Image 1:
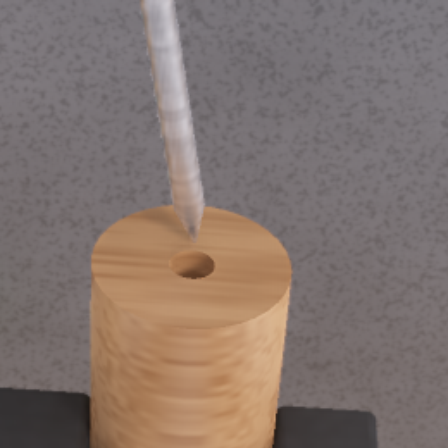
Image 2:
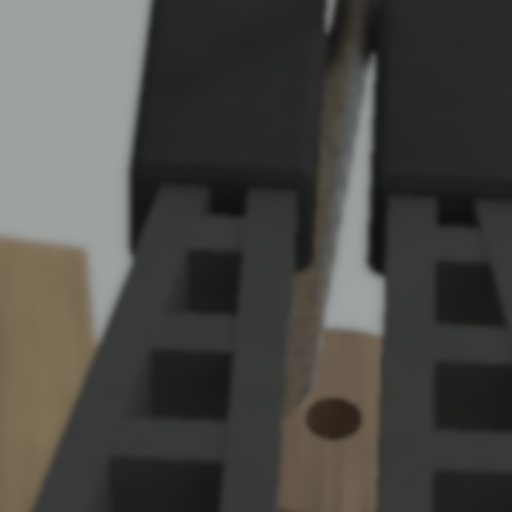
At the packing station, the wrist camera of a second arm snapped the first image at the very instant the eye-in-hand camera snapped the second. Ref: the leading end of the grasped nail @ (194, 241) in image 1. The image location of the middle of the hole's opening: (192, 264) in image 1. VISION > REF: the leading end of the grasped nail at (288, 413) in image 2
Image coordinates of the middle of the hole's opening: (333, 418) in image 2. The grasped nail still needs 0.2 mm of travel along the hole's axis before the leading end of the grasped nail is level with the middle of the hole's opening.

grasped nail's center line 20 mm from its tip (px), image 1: (162, 38)
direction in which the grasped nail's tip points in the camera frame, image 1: [0.05, 0.64, 0.76]
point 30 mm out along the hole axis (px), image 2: (351, 65)
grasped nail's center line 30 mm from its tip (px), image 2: (336, 124)
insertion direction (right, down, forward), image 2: [-0.10, 0.74, 0.67]
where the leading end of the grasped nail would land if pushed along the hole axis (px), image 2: (288, 415)
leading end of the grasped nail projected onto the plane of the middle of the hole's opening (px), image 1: (194, 243)

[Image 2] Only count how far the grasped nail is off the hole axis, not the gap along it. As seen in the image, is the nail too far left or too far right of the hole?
Too far left

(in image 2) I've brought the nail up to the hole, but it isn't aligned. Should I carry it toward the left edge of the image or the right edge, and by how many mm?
The right edge, 2.9 mm

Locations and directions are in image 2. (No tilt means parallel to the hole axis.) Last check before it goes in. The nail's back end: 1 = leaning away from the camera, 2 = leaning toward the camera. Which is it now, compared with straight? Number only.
2

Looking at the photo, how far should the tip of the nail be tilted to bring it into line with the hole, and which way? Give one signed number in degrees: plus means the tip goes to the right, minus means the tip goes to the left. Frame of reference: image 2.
4°

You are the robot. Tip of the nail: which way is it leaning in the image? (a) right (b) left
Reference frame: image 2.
b
